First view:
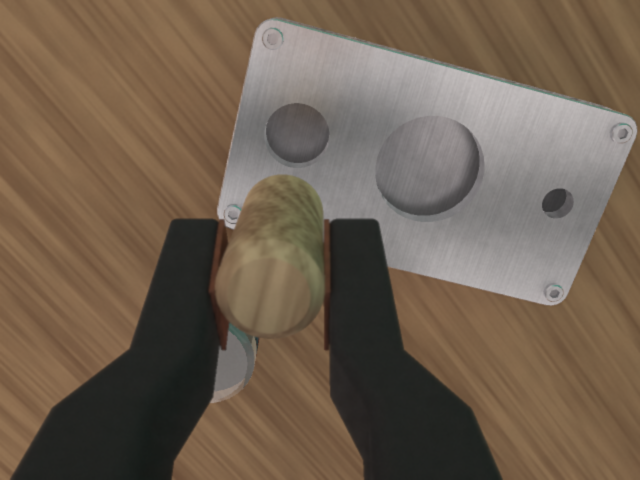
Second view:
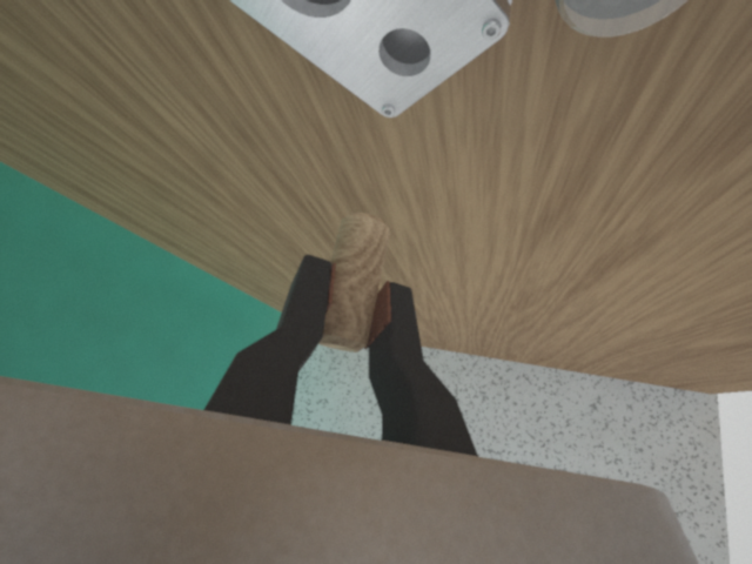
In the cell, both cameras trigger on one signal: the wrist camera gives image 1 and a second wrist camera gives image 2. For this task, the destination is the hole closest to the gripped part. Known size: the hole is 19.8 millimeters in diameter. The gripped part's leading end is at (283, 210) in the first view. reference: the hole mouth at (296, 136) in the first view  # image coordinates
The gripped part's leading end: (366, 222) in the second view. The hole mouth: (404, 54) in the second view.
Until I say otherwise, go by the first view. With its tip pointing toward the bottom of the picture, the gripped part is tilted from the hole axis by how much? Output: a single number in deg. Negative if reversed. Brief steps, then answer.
Tip at (283, 210)
30 mm back along its center line: (273, 269)
If it were straight, that would be at (273, 268)
The difference has a component of 0.3 px toward the bottom of the picture
At about 5.93 px/mm, that's 0.3 / 5.93 = 0.1 mm
Its rear end leans asin(0.1 / 30) = 0° that way
Final answer: 0

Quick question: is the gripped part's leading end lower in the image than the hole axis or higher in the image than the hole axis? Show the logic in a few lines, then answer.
Tip at (283, 210), hole at (296, 136)
Gap along the axis ≈ 70.9 mm
Pushed straight in, it lands at (296, 139)
Its miss has a component of 2.9 px toward the bottom of the picture
Scale that way ≈ 3.29 px/mm
Offset = 2.9 / 3.29 = 0.9 mm
Final answer: lower

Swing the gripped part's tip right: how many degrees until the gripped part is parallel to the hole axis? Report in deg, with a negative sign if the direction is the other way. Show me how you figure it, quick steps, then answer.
Tip at (283, 210)
30 mm back along its center line: (273, 269)
If it were straight, that would be at (273, 268)
The difference has a component of 0.4 px right
At about 6.43 px/mm, that's 0.4 / 6.43 = 0.1 mm
Its rear end leans asin(0.1 / 30) = 0° that way
Final answer: 0
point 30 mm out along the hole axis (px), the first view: (292, 158)
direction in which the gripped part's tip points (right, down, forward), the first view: [0.00, -0.35, 0.94]
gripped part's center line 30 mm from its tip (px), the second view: (345, 314)
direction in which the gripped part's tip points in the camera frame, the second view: [0.20, -0.94, 0.29]
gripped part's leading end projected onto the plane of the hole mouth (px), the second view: (405, 52)

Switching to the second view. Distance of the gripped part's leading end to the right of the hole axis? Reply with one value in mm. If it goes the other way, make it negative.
0.4

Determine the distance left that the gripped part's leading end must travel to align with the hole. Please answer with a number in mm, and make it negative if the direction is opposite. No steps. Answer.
0.4

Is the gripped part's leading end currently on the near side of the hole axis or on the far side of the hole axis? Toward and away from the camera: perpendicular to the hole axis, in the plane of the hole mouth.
near side
